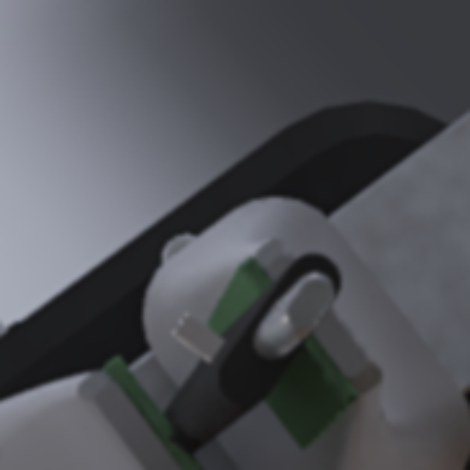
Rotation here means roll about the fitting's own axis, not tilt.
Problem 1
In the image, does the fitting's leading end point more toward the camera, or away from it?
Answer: Toward

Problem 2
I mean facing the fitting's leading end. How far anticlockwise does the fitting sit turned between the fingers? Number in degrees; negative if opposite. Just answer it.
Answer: +17

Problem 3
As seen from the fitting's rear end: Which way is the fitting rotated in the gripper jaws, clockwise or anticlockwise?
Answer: Clockwise

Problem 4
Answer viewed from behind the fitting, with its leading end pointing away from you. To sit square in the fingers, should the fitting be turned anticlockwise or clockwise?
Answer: Anticlockwise
